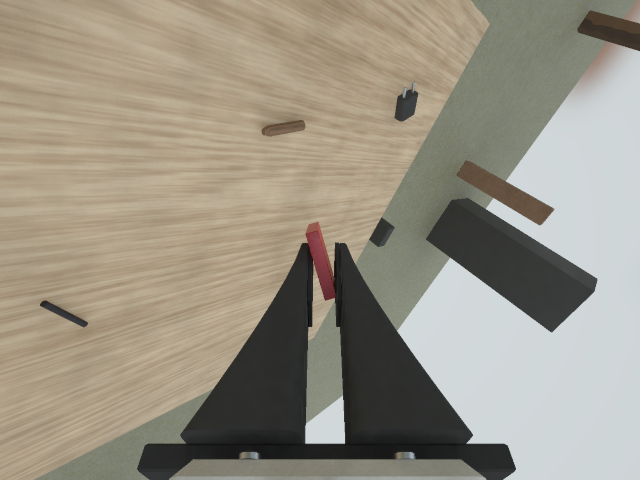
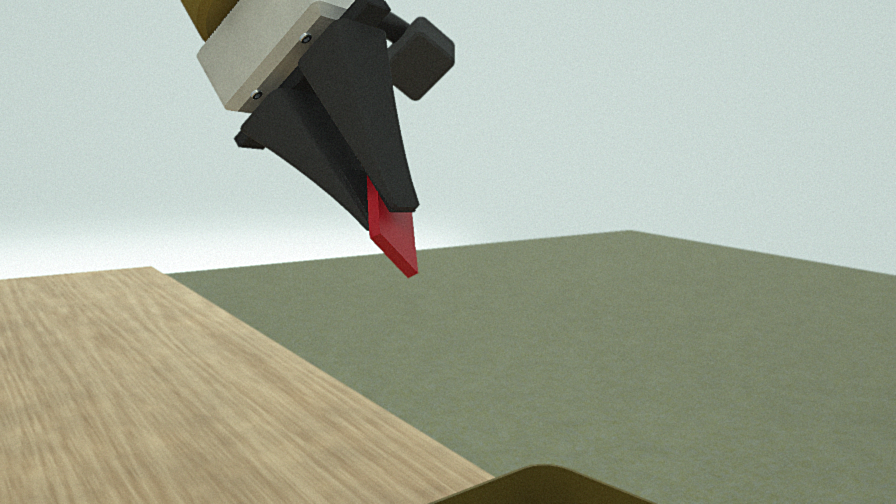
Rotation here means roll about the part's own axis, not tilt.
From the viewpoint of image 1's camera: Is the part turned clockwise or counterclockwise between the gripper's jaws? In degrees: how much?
counterclockwise, 16 degrees
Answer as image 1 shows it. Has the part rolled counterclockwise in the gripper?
yes
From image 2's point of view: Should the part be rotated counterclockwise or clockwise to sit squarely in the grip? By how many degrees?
counterclockwise, 16 degrees
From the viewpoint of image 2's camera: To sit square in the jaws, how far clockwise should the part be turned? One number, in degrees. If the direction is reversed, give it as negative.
-16
